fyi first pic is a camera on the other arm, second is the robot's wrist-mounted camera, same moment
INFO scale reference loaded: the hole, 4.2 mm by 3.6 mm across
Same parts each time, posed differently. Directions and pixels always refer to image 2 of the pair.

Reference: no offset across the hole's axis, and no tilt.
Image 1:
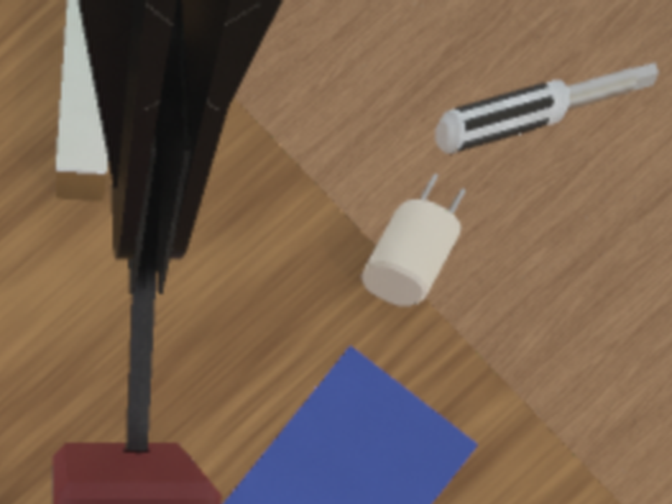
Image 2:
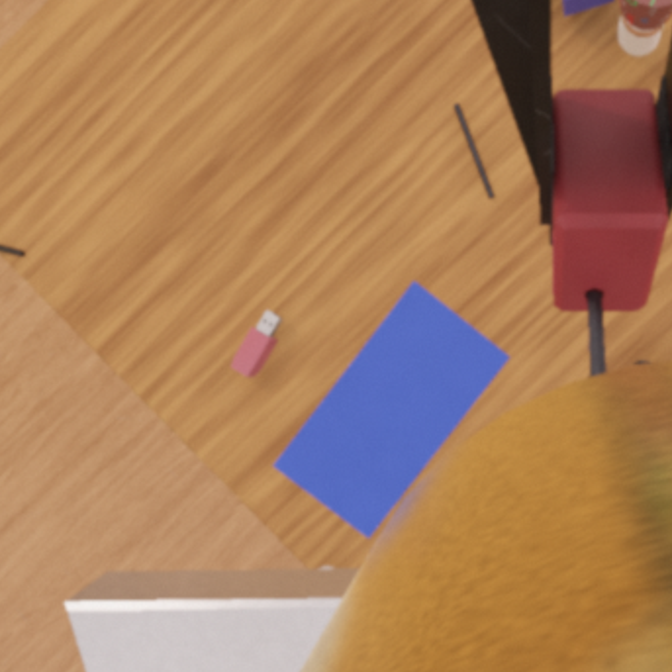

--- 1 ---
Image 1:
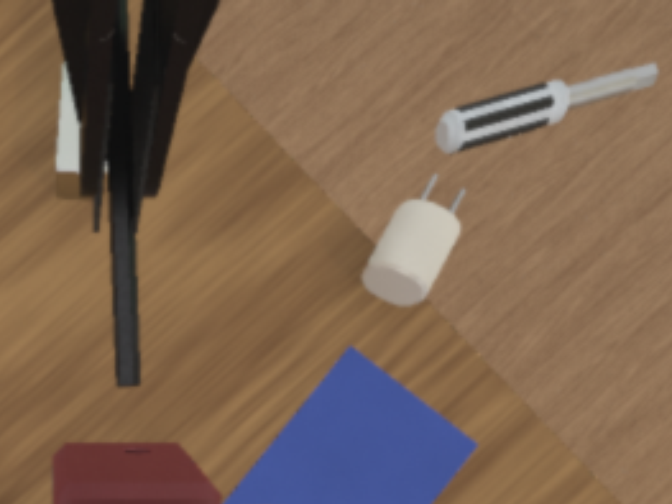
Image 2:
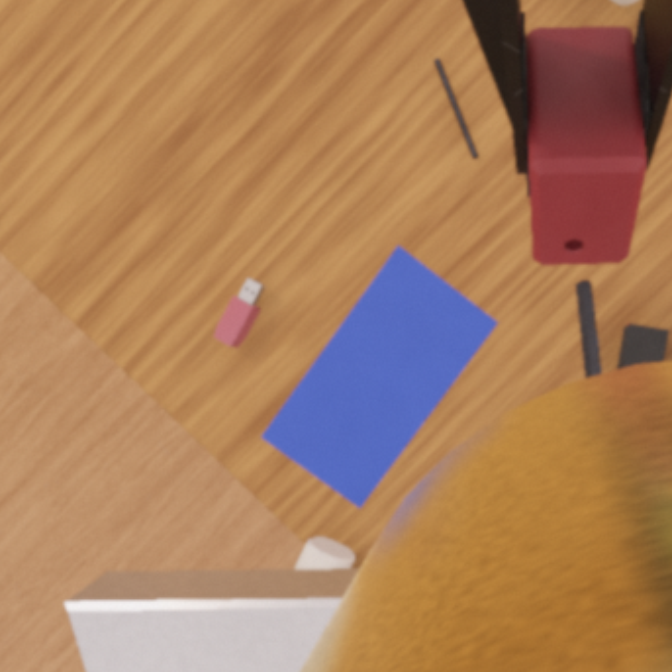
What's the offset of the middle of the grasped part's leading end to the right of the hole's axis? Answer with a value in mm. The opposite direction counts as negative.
1.6
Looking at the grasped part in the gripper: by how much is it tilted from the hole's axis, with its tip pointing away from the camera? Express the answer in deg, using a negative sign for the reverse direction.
-10
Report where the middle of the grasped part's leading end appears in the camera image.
x=583, y=283
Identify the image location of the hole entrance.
x=574, y=246

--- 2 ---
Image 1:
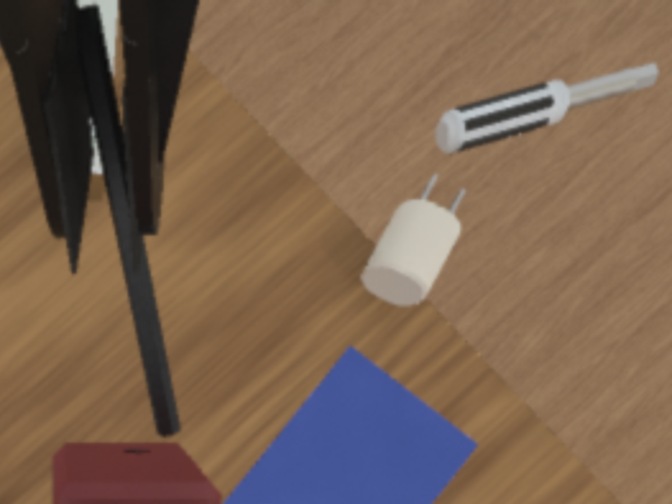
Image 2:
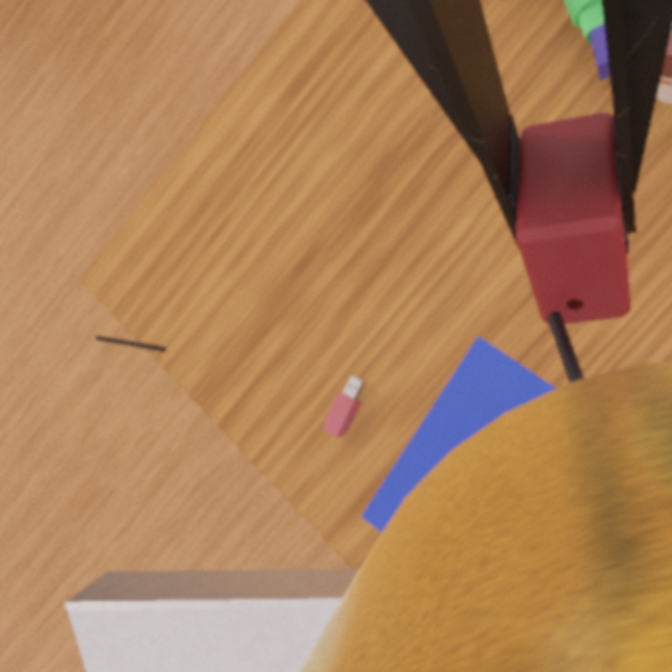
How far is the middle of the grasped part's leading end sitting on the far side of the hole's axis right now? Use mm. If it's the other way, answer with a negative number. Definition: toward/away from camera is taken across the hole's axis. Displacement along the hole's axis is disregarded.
0.6
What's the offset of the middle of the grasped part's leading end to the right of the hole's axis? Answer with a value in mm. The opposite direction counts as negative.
-4.7
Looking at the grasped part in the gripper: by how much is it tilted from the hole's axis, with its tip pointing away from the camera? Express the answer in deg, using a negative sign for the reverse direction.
7
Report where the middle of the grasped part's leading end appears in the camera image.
x=554, y=315
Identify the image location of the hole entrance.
x=574, y=305
